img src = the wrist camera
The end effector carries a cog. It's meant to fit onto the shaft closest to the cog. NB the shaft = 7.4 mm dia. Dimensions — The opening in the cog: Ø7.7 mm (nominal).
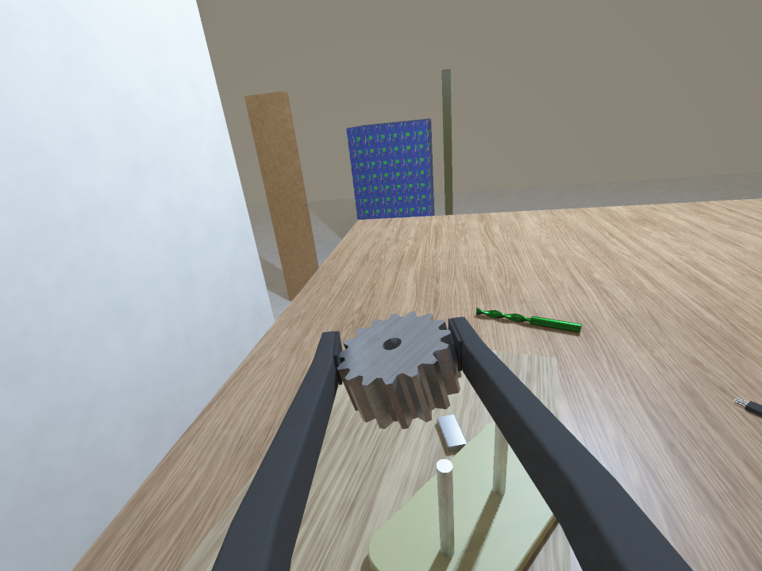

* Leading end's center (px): (406, 384)
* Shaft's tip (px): (444, 465)
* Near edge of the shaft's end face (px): (445, 472)
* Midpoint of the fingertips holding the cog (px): (394, 338)
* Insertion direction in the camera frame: [0.10, 0.91, 0.41]
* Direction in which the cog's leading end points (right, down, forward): [0.29, 0.87, 0.41]
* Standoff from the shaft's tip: 4.91 cm
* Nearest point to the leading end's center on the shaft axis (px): (441, 381)
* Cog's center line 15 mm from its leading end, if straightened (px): (403, 354)
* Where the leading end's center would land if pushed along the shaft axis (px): (413, 469)
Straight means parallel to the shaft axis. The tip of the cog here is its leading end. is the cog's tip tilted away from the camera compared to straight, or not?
yes
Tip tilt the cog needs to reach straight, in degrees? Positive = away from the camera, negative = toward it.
-2°
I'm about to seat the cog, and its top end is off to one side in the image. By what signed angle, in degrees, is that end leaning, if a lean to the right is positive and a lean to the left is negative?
-11°
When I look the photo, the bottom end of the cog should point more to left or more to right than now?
left
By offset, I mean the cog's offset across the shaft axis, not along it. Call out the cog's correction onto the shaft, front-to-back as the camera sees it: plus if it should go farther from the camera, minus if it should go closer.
+1.7 mm
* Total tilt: 11 degrees
